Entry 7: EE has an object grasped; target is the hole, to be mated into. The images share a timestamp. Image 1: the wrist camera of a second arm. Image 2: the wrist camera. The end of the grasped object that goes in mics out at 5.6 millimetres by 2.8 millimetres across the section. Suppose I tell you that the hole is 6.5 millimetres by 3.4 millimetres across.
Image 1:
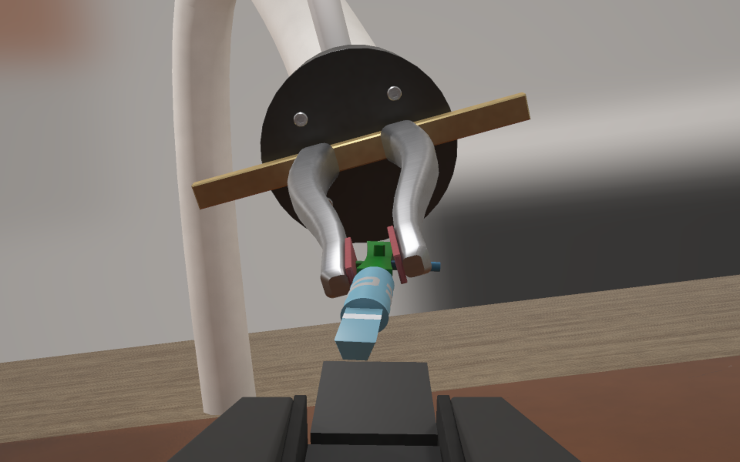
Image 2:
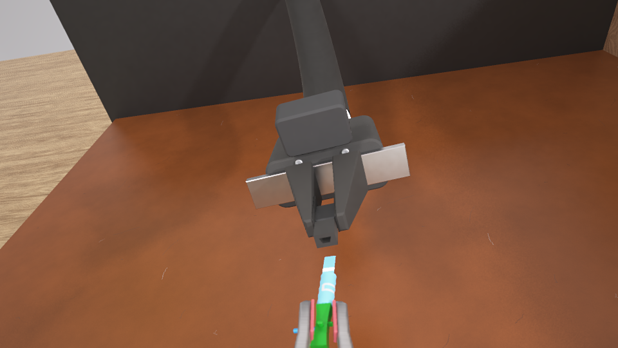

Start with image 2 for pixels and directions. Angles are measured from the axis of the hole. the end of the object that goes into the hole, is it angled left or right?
right
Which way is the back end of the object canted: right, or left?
It's canted left.
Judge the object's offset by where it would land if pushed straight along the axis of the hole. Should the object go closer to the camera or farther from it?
Closer
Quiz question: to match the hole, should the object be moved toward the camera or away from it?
Toward it
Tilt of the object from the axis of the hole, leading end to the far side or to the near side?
near side
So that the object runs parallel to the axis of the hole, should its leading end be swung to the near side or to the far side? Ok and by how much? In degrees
4 degrees to the far side
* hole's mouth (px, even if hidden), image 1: [375, 395]
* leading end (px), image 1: [354, 350]
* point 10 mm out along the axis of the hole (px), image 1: [375, 354]
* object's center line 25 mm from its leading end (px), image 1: [371, 292]
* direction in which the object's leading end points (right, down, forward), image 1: [-0.10, 0.22, -0.97]
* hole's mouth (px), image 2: [325, 240]
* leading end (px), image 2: [330, 258]
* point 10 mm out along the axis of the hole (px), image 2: [324, 251]
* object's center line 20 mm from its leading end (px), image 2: [327, 287]
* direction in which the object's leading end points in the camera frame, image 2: [0.13, -0.47, 0.87]
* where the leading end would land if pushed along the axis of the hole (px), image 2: [331, 241]
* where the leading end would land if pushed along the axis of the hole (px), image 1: [350, 407]
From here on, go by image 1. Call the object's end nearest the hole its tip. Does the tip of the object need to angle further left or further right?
Further right
